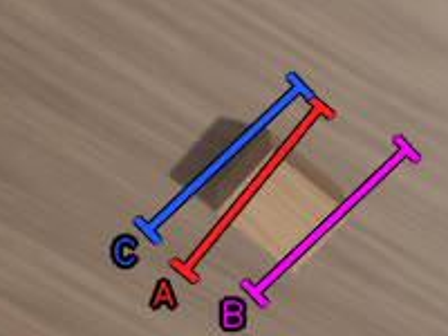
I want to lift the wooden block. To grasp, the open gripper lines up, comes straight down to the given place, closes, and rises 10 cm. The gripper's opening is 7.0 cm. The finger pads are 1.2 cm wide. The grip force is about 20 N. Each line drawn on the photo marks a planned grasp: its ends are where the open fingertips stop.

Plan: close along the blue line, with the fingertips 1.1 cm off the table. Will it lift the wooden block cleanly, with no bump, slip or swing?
No
